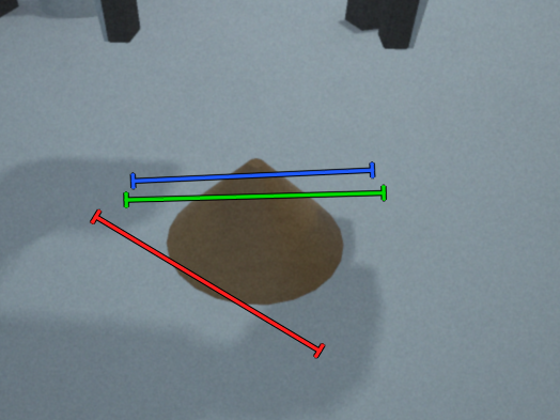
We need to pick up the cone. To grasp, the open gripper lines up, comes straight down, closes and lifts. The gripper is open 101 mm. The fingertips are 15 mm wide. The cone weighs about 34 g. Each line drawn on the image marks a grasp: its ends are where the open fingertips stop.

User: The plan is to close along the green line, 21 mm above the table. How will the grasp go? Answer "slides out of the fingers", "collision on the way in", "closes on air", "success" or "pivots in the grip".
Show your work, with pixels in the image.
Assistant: Open fingertips: (126, 199) and (383, 192)
Way in: clear.
The fingers overlap it by 16 mm from their tips.
They meet a corner or a slope.
That's too steep for friction to hold.
Answer: slides out of the fingers
